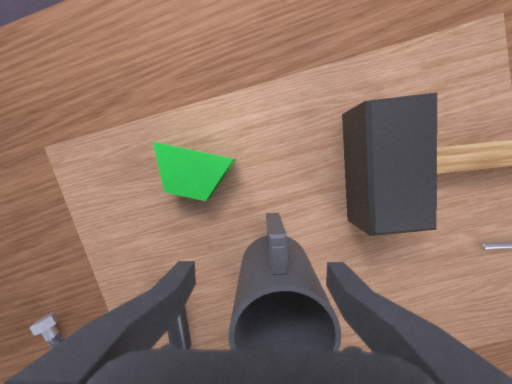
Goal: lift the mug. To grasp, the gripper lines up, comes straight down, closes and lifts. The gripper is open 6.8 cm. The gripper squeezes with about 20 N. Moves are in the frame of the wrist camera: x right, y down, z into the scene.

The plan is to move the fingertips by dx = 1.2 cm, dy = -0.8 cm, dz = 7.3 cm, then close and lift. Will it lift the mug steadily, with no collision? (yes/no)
yes

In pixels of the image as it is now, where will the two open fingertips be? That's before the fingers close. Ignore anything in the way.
[232, 232] and [312, 232]

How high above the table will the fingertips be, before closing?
3.8 cm

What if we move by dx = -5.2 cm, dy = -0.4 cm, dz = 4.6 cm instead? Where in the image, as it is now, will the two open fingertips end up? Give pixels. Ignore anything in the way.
[142, 245] and [234, 245]

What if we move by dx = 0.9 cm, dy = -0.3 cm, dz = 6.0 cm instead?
[227, 241] and [312, 241]

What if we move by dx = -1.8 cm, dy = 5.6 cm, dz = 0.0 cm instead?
[161, 380] and [292, 382]

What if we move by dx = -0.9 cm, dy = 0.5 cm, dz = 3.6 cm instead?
[196, 261] and [296, 261]
